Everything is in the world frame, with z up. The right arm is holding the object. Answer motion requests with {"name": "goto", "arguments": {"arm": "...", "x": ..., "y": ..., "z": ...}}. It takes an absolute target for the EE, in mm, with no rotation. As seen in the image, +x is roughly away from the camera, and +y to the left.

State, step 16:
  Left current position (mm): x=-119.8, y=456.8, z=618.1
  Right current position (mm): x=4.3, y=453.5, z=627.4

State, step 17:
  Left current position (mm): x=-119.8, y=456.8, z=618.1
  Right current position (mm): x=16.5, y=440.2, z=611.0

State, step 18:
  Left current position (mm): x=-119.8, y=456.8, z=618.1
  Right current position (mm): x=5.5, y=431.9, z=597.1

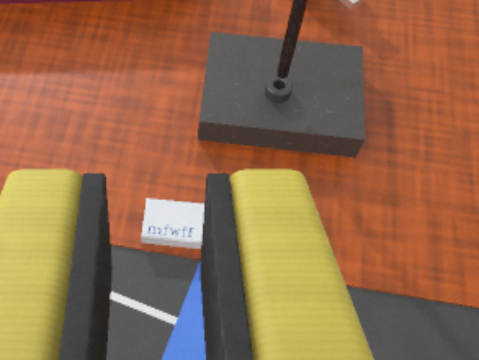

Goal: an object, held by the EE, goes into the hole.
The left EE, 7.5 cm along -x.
{"name": "goto", "arguments": {"arm": "left", "x": -194.8, "y": 456.8, "z": 618.1}}
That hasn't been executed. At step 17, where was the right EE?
x=16.5, y=440.2, z=611.0
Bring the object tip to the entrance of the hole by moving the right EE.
{"name": "goto", "arguments": {"arm": "right", "x": 5.5, "y": 431.9, "z": 591.2}}
